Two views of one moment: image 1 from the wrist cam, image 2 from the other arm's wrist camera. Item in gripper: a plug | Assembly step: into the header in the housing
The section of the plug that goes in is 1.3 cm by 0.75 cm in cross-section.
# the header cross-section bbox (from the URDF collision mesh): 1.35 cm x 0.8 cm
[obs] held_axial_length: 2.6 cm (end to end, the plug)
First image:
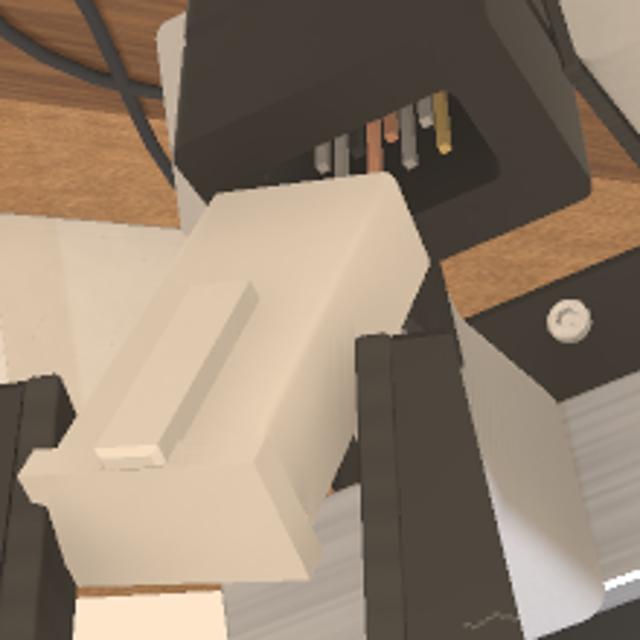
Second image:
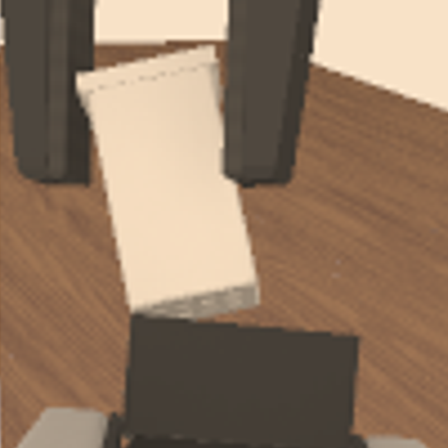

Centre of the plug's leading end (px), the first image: (321, 228)
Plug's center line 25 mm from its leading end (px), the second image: (150, 86)
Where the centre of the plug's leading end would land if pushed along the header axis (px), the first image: (321, 202)
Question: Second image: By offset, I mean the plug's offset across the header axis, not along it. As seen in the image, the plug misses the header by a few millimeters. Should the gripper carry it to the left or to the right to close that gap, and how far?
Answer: To the right, 4.7 mm
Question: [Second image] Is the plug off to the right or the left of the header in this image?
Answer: The left
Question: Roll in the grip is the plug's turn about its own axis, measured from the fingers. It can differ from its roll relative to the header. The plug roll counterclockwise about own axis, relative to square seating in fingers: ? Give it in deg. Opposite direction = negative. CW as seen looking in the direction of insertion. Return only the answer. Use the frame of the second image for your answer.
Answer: 11.9
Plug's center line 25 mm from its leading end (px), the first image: (166, 517)
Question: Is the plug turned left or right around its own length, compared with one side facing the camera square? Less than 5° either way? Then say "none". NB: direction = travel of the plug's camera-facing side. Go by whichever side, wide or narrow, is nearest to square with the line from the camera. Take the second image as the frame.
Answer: none
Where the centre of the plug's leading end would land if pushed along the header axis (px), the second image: (195, 331)
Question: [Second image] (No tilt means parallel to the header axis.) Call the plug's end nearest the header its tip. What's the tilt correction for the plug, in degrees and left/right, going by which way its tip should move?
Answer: 16.1° left
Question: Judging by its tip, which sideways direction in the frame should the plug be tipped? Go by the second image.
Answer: Left
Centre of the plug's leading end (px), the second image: (197, 307)
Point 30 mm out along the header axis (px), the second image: (265, 44)
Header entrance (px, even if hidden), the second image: (240, 336)
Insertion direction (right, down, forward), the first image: [-0.02, -0.54, 0.84]
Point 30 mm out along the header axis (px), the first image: (403, 556)
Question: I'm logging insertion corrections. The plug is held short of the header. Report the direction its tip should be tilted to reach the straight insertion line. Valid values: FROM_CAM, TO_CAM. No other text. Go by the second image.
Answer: FROM_CAM
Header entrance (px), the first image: (384, 173)
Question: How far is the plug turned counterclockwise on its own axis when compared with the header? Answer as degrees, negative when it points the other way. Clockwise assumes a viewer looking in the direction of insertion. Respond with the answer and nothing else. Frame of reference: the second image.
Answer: -7.3
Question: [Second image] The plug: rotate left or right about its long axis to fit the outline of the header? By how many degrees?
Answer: Right, 7.3°
